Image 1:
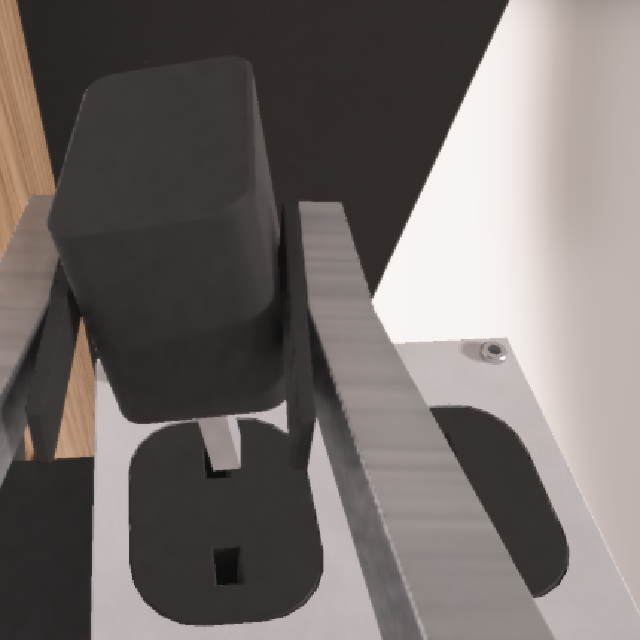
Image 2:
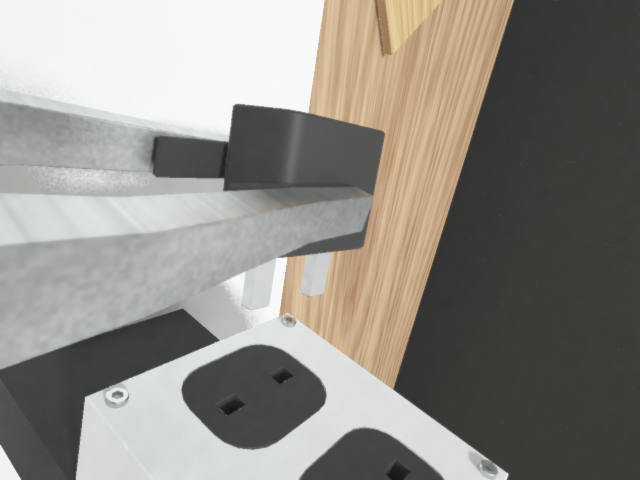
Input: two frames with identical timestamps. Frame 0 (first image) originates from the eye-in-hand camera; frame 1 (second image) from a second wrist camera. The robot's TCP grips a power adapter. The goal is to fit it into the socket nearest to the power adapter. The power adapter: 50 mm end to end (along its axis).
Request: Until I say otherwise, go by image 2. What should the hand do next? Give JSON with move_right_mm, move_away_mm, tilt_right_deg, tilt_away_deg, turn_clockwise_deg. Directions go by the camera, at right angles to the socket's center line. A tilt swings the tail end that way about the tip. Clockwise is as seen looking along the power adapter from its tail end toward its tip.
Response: {"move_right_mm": 0.0, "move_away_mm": 0.2, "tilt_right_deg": 8, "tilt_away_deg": -9, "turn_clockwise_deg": -6}

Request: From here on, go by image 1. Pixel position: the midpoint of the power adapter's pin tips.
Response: (228, 399)

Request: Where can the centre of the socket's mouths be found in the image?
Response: (222, 510)

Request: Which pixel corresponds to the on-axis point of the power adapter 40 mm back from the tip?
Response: (175, 196)

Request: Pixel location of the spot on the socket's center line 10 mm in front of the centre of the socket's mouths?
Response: (223, 480)

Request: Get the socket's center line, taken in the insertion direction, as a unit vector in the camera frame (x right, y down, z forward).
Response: [-0.02, 0.74, 0.68]

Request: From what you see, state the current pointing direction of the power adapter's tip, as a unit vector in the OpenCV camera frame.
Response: [0.18, 0.75, 0.64]

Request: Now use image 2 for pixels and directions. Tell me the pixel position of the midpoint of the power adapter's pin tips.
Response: (285, 300)

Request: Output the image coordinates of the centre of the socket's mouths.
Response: (258, 388)

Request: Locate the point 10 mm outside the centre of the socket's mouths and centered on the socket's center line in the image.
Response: (266, 363)

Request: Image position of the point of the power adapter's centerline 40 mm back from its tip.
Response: (307, 156)

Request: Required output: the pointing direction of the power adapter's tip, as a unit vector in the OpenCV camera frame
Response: [-0.16, 0.96, 0.22]

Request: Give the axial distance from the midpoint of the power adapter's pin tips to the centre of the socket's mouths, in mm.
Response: 32.8 mm

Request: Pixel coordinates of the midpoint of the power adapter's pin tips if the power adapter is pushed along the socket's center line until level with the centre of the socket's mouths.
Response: (258, 388)

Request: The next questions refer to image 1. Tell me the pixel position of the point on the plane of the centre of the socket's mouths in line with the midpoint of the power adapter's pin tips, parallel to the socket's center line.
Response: (223, 511)
